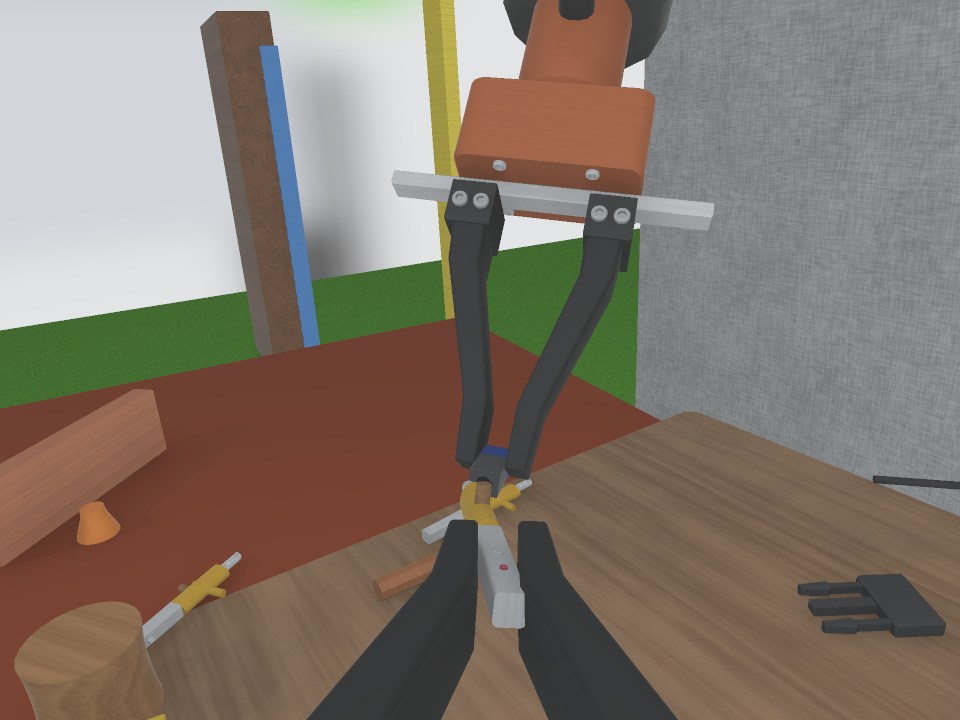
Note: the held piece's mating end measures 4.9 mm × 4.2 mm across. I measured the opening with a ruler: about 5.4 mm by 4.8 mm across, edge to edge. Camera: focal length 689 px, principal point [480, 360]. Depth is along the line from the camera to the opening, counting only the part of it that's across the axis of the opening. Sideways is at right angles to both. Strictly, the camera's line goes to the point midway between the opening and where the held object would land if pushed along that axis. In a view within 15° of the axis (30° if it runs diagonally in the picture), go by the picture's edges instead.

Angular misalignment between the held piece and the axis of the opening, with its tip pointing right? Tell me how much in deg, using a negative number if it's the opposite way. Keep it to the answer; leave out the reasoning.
-14
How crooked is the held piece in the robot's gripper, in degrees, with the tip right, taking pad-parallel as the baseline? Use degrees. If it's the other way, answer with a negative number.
-9
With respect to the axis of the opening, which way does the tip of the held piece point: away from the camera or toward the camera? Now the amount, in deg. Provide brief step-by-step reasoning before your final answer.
Tip at [468, 486]
50 mm back along its center line: [489, 547]
If it were straight, that would be at [419, 562]
The difference has a component of 43.2 px toward the camera
At about 3.64 px/mm, that's 43.2 / 3.64 = 11.9 mm
Its rear end leans asin(11.9 / 50) = 14° that way, so its tip points away from the camera
So: away, 14°
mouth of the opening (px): [483, 483]
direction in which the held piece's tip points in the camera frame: [-0.12, -0.12, 0.99]
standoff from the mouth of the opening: 4.3 mm
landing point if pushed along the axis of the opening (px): [471, 481]
